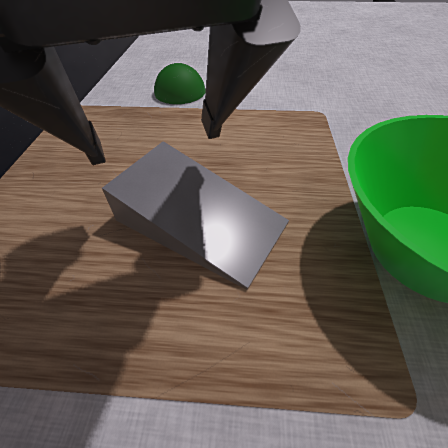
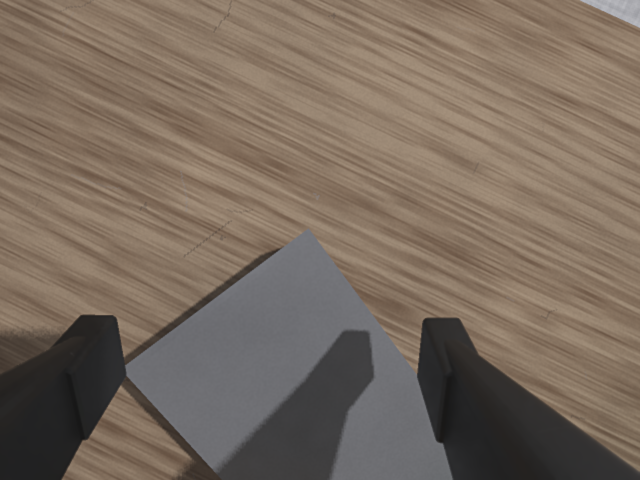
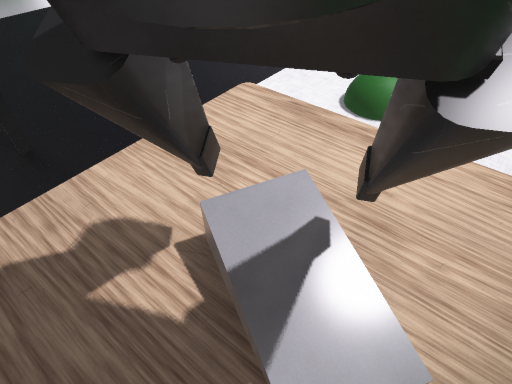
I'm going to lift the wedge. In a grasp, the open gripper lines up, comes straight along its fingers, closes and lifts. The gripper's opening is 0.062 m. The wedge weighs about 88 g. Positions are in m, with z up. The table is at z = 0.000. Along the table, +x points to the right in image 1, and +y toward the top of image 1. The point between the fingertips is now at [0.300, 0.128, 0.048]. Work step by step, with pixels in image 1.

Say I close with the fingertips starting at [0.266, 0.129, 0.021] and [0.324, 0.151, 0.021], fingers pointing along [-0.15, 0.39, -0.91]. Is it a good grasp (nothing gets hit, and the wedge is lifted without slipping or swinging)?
Open fingertips: [114, 175] and [200, 154]
Their height above the table: 0.021 m
Way in: clear.
The fingers overlap it by 0.012 m from their tips.
They meet a corner or a slope.
That's too steep for friction to hold.
Answer: No.
